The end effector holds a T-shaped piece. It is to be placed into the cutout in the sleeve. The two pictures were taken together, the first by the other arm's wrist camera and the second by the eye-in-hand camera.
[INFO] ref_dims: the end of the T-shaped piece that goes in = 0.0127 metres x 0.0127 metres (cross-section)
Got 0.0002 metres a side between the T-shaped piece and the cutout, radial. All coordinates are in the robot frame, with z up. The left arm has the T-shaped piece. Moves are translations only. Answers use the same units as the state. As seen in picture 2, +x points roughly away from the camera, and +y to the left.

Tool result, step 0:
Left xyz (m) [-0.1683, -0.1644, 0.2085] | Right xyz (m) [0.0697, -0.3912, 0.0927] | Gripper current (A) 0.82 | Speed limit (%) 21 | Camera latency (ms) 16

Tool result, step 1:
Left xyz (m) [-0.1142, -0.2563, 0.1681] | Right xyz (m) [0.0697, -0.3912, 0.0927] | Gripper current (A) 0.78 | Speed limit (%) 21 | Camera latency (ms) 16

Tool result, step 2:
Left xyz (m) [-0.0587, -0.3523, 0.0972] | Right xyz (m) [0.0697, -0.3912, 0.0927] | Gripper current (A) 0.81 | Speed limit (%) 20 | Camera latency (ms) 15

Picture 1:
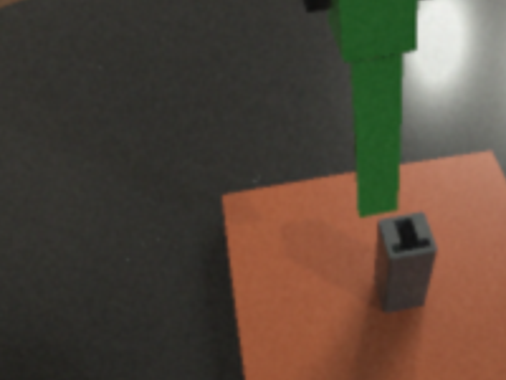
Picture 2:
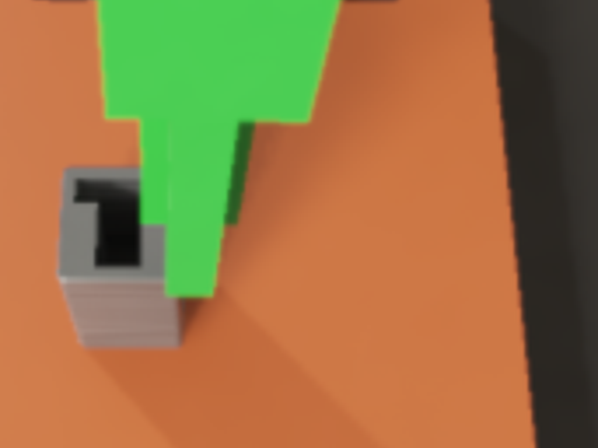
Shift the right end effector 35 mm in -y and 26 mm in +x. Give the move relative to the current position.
[0.0260, -0.0350, 0.0000]
